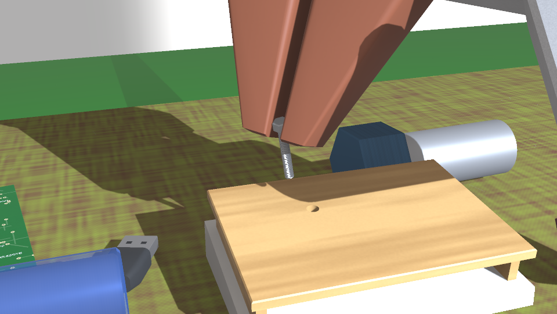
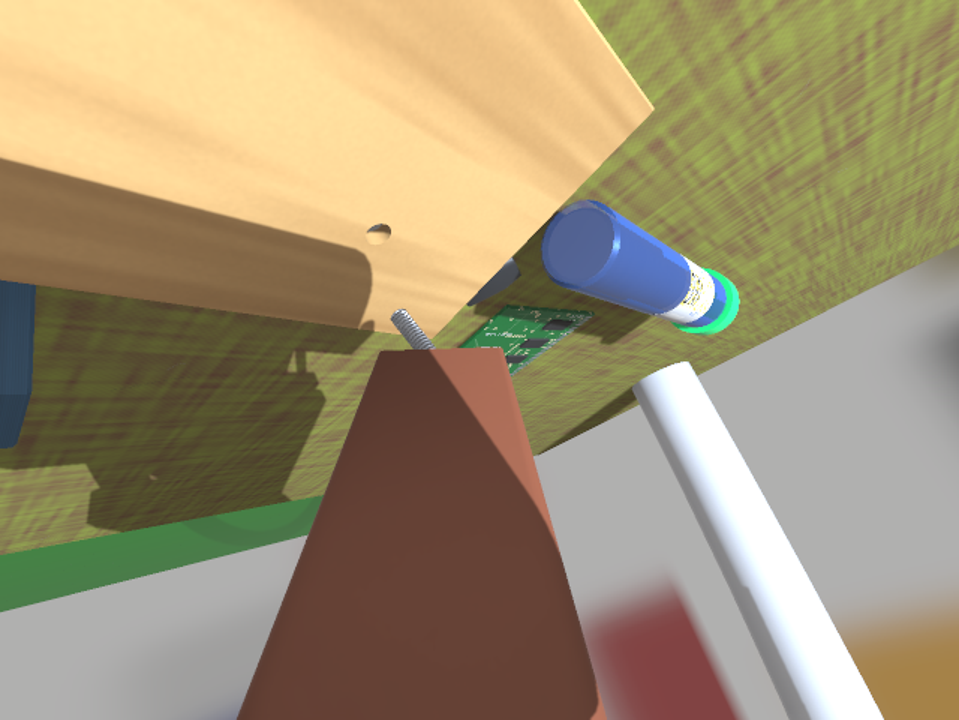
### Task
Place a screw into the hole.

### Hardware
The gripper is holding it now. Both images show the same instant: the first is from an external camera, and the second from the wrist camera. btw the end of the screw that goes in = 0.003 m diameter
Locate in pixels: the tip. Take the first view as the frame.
[289, 176]

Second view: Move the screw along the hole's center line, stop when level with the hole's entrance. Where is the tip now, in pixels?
[378, 276]

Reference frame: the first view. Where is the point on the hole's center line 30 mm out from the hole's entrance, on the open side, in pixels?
[316, 120]

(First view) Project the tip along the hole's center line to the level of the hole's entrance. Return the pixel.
[289, 199]

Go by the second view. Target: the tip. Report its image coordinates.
[397, 314]

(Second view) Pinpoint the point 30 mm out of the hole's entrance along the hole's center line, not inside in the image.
[464, 401]

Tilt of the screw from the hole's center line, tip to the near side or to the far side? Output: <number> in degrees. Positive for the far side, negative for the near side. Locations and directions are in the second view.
-5

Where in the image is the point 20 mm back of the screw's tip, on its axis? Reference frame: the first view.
[281, 123]

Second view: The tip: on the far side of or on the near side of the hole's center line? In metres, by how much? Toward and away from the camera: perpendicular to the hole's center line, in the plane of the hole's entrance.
Far side, 0.0089 m

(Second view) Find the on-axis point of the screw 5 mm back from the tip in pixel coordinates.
[415, 337]

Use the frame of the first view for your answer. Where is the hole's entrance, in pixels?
[312, 208]

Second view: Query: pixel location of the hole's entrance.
[378, 234]

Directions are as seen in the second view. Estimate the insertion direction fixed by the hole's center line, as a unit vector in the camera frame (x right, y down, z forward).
[-0.44, -0.80, 0.41]

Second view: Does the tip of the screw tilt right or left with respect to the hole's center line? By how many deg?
Left, 11 degrees

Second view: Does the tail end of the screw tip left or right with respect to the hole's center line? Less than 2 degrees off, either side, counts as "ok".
Right
